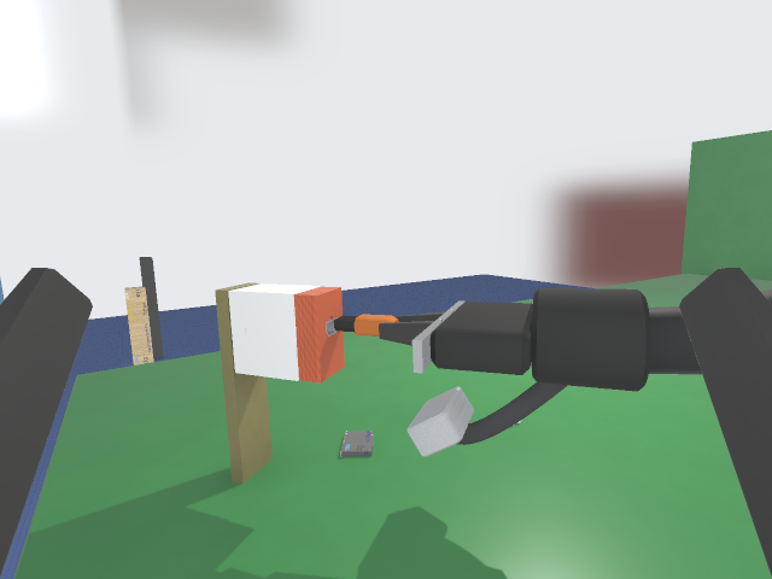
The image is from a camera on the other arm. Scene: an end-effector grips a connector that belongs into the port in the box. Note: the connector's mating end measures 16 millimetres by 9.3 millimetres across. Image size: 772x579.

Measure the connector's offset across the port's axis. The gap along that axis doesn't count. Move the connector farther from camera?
No
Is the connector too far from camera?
Yes
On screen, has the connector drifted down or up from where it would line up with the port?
Up
